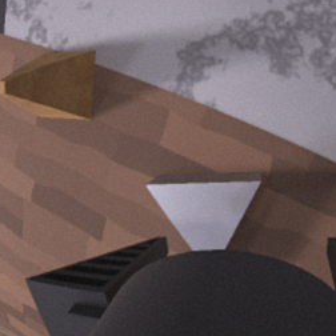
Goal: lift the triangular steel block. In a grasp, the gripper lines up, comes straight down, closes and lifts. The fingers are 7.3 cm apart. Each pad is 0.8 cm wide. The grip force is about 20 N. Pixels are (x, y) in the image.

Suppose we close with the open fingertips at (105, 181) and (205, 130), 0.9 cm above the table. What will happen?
The fingers miss it, and close on air.
